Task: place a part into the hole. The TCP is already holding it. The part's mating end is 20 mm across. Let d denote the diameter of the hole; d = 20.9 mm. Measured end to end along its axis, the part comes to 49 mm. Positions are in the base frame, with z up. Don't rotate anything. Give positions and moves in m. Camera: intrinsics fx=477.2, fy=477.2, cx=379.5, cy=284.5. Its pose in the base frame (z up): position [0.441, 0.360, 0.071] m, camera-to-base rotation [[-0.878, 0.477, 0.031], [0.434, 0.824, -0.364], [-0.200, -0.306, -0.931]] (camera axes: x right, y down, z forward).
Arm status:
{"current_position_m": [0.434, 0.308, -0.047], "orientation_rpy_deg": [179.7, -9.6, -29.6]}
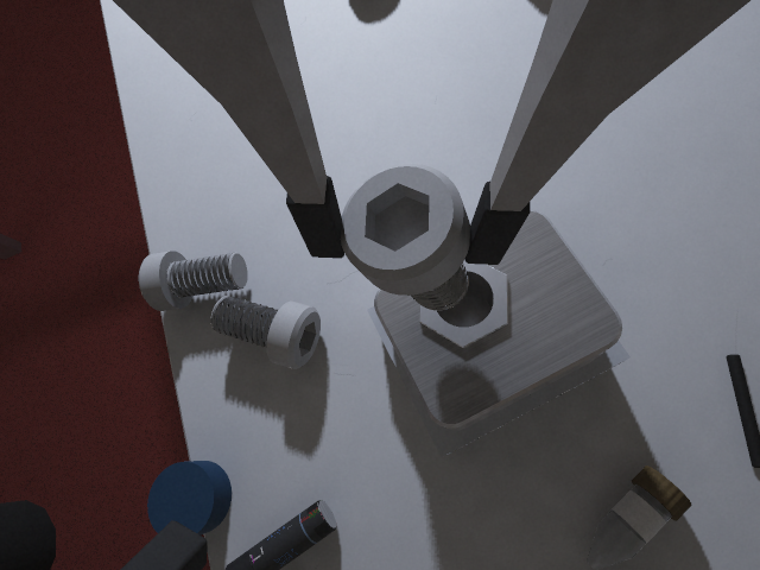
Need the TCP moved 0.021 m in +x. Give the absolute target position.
[0.455, 0.308, -0.047]
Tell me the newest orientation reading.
[179.7, -9.6, -29.6]
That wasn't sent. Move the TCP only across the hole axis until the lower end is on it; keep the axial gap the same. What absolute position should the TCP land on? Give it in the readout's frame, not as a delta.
[0.428, 0.312, -0.047]
